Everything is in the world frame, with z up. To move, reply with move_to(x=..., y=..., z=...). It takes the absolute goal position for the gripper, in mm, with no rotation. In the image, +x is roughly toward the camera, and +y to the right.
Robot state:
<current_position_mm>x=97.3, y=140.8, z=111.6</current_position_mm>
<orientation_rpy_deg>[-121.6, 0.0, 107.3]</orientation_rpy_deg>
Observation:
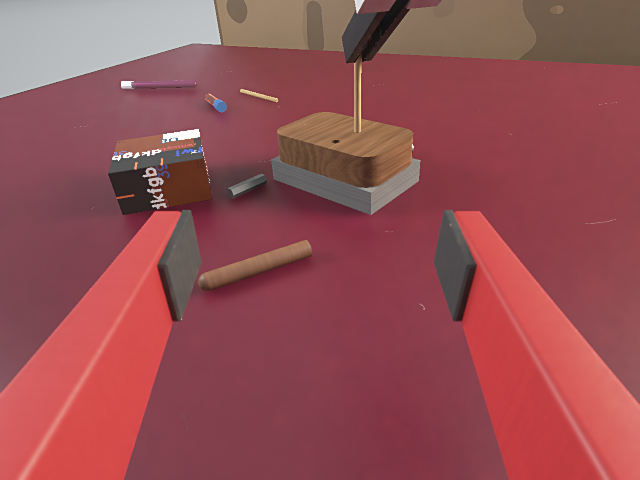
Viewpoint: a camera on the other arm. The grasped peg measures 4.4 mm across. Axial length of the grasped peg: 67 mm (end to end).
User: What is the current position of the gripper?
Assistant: x=97.3, y=140.8, z=111.6

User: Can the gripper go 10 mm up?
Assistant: move_to(x=97.3, y=140.8, z=121.6)

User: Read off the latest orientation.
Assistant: [-121.6, 0.0, 107.3]
